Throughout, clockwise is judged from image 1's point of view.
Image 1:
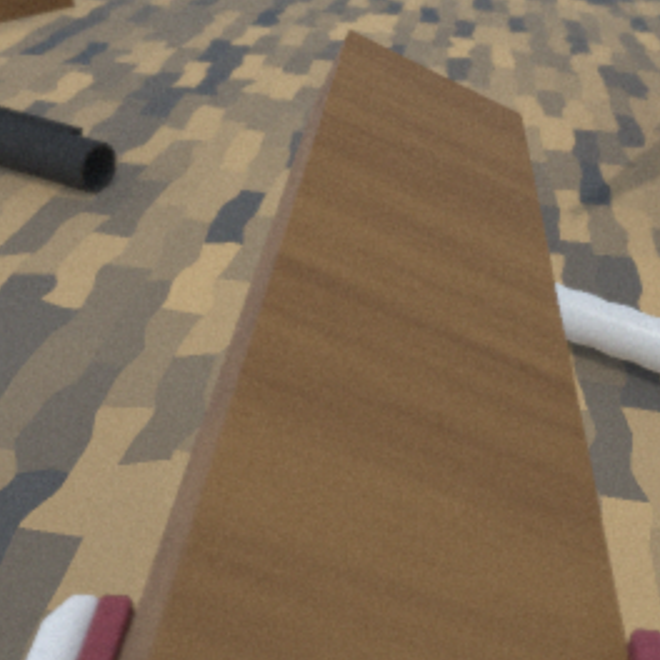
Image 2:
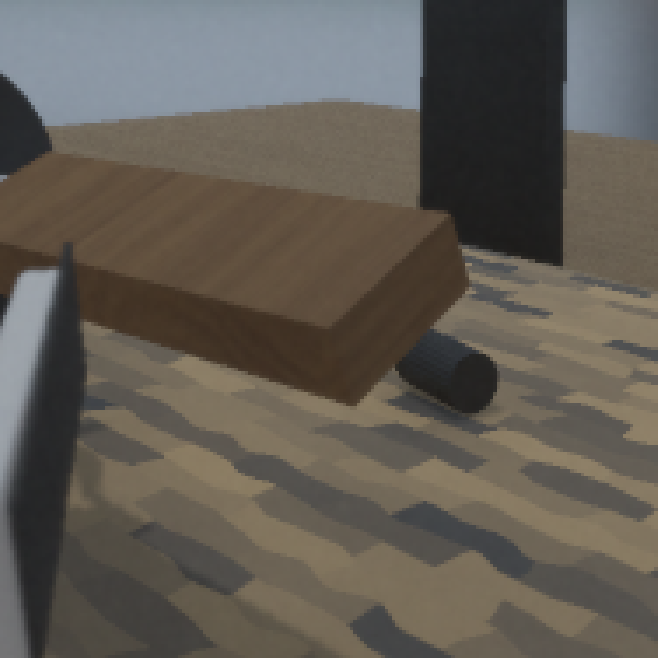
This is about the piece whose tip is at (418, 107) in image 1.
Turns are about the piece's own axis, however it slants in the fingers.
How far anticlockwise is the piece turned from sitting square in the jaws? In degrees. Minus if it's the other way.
-23
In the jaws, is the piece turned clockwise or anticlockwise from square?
clockwise
